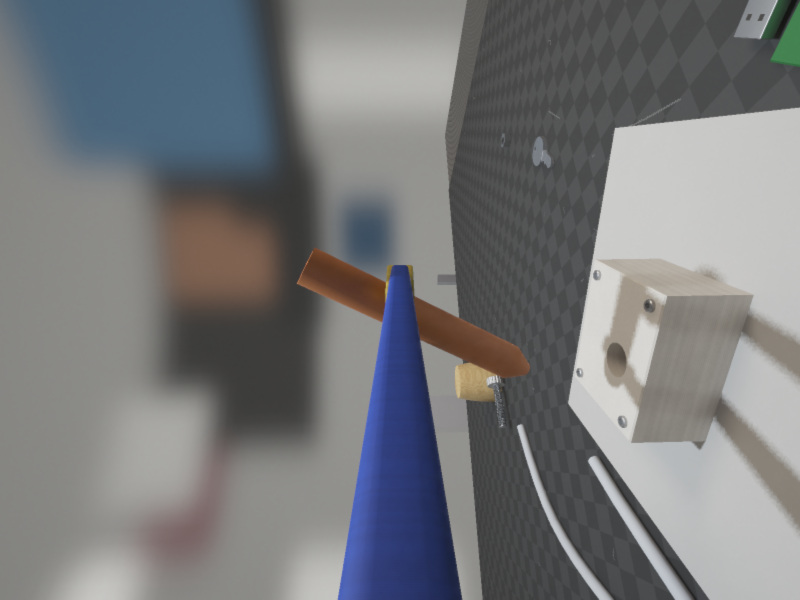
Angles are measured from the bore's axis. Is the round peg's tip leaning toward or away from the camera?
It's leaning away from the camera.
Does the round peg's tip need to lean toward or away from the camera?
It needs to lean toward the camera.
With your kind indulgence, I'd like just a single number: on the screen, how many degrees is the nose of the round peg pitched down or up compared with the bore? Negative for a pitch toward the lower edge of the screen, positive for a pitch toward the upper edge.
-23°
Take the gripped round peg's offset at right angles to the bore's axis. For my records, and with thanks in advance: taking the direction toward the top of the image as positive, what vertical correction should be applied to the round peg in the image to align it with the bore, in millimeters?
+3.0 mm
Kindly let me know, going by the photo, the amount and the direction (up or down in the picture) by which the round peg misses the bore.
Down, 3.0 mm
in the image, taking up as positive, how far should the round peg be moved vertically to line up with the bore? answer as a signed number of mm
+3.0 mm
